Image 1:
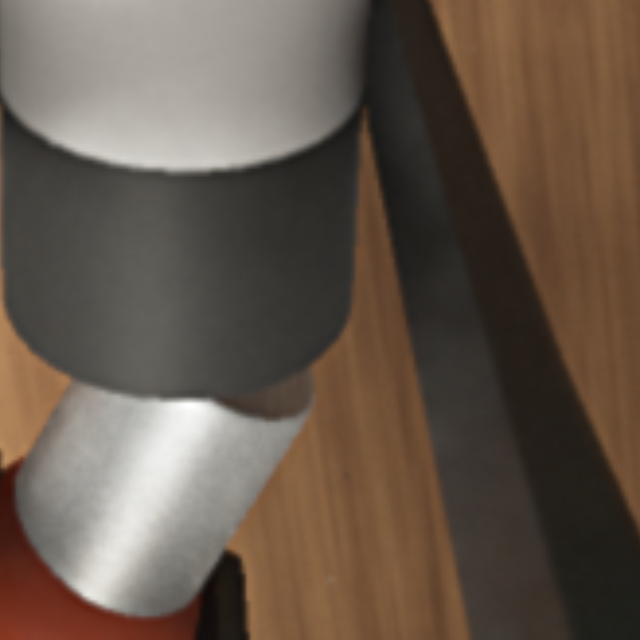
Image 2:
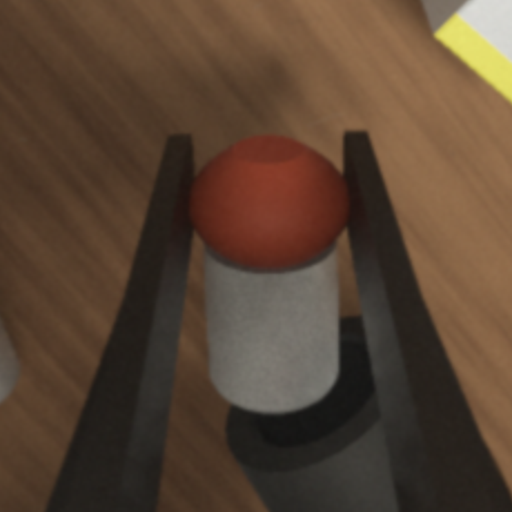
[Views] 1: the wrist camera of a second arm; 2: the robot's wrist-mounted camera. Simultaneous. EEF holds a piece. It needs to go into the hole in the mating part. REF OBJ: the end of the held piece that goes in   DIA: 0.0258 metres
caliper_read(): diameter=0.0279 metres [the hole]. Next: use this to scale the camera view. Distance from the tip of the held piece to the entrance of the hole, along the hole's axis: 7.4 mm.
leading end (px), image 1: (222, 338)
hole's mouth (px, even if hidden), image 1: (177, 281)
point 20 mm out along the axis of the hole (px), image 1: (174, 424)
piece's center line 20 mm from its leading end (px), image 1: (145, 464)
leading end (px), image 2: (273, 370)
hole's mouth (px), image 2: (314, 387)
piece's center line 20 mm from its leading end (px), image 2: (271, 281)
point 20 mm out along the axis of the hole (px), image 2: (268, 308)
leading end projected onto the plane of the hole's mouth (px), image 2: (290, 399)
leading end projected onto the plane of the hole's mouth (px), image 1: (224, 284)

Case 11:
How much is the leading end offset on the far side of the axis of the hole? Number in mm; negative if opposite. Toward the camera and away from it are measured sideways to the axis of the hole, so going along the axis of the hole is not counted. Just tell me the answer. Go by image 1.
0

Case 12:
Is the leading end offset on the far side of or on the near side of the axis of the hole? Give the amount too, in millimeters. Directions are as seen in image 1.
0 mm

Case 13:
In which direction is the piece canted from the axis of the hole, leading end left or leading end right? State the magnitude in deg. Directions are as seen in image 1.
right, 26°

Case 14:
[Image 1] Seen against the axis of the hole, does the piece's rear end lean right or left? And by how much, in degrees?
left, 26°
